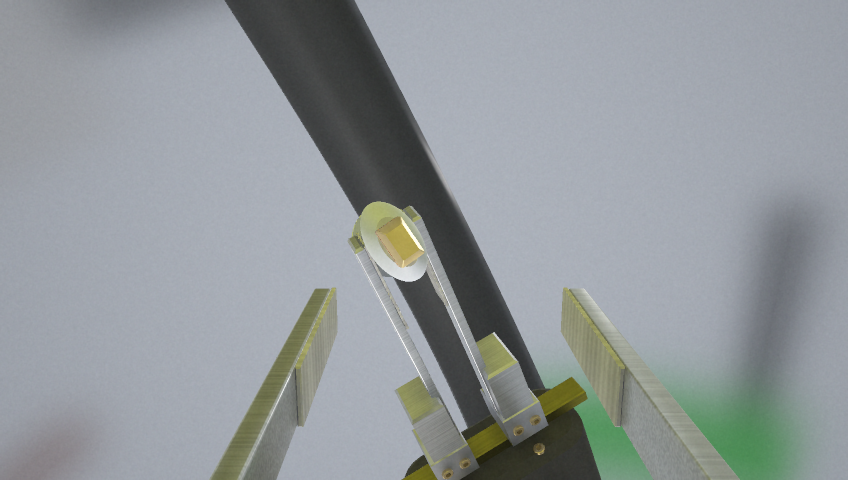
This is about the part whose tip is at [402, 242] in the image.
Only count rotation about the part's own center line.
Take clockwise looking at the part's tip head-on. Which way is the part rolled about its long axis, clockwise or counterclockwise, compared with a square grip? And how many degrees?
Counterclockwise, 6°
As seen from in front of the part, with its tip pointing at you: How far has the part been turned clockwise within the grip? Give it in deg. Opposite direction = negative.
-6
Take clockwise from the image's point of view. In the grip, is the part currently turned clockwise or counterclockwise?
Counterclockwise
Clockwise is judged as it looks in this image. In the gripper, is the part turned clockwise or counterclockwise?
Counterclockwise
